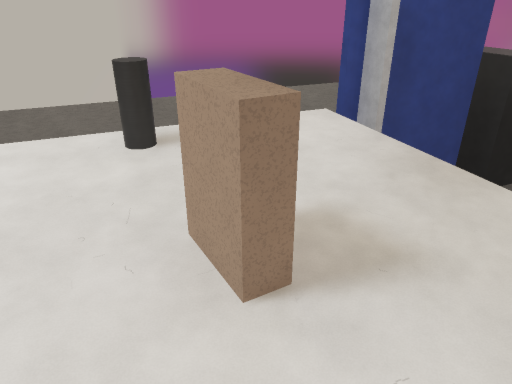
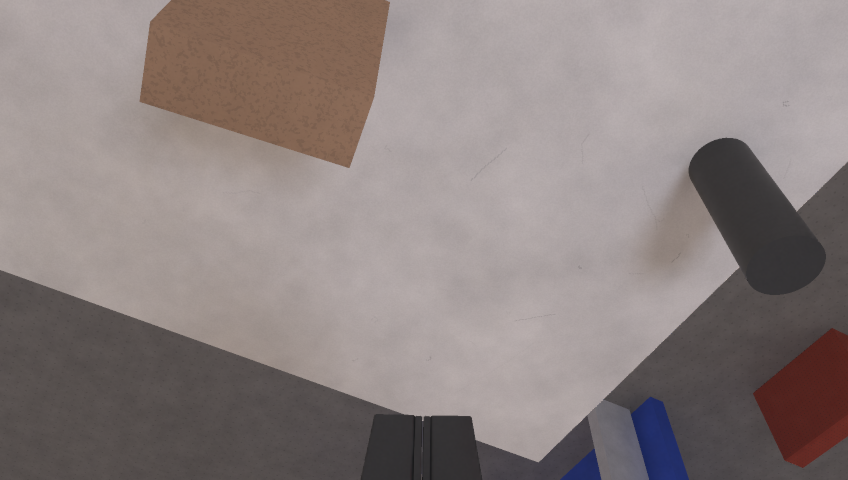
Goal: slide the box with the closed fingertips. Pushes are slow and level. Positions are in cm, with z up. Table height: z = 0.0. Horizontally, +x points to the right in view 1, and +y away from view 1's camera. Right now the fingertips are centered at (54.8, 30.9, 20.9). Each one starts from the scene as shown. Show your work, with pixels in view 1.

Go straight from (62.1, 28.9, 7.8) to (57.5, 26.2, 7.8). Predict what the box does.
Center of mass: (232, 177)
Path: (317, 99) to (219, 114)
The push is 7.8 cm up, and the edge of the base is 1.3 cm past the center of mass.
Tipping takes table friction over about 0.2, and most tables have more.
Answer: It starts to tip over.

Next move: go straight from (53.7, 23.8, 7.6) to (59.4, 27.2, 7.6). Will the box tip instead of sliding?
Center of mass: (232, 177)
Path: (117, 136) to (262, 113)
The push is 7.6 cm up, and the edge of the base is 1.3 cm past the center of mass.
Tipping takes table friction over about 0.2, and most tables have more.
Answer: Yes.
